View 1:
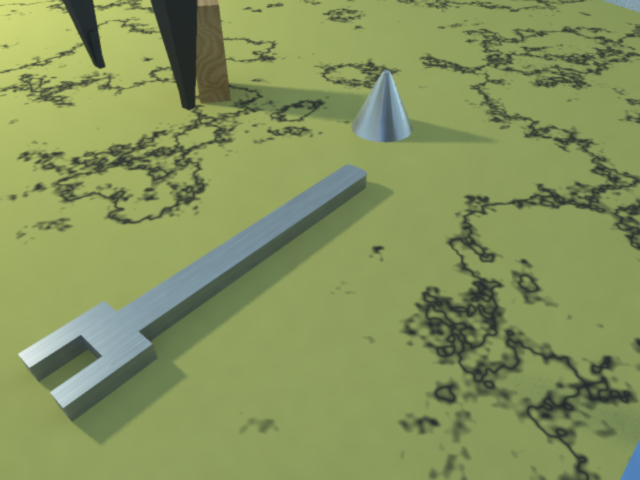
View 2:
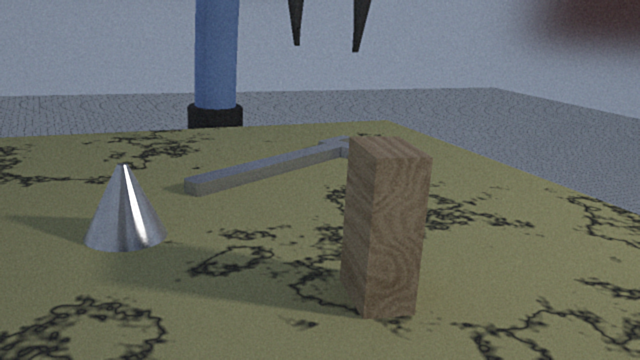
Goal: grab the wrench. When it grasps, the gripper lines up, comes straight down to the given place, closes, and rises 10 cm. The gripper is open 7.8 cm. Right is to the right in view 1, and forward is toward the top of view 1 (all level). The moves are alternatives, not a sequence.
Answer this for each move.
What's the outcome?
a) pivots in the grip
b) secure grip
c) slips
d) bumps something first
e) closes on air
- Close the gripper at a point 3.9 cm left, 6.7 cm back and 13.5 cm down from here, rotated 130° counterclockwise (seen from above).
d
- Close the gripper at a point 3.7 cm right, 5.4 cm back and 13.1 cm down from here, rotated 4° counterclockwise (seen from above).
d
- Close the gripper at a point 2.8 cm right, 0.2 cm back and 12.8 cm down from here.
b
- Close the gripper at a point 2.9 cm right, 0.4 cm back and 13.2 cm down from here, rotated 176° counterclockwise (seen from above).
b
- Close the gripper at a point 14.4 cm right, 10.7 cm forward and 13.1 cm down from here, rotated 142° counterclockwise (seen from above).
e
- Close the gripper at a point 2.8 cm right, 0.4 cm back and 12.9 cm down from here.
b
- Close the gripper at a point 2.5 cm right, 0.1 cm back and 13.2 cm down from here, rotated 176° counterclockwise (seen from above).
b
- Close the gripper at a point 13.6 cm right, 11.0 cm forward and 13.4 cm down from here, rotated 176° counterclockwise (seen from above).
c
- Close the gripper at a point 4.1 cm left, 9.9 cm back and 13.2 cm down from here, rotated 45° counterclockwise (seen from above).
a
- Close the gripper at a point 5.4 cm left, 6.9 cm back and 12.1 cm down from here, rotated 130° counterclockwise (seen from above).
e
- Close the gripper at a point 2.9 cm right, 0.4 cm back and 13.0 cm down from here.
b
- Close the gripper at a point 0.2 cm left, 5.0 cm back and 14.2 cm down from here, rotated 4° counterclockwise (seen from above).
d
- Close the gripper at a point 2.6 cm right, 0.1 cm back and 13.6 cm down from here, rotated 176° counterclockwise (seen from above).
b
